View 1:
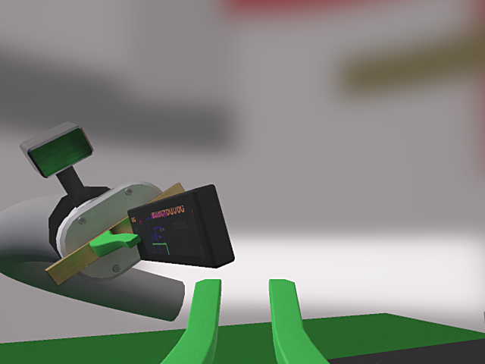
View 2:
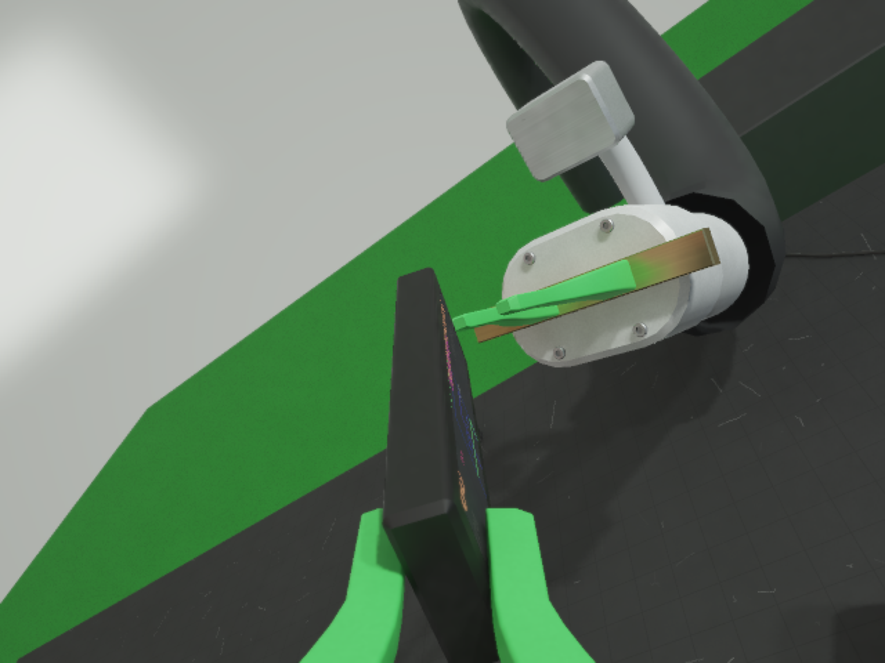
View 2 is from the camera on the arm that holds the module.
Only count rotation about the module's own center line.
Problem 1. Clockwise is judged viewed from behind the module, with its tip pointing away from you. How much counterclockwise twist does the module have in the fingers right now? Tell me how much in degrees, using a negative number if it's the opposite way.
18
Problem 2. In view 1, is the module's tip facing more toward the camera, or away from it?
toward
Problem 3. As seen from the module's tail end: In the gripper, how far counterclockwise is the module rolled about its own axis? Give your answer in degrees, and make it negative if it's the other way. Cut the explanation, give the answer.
18
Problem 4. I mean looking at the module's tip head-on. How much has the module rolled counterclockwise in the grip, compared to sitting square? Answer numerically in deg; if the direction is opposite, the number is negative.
-18
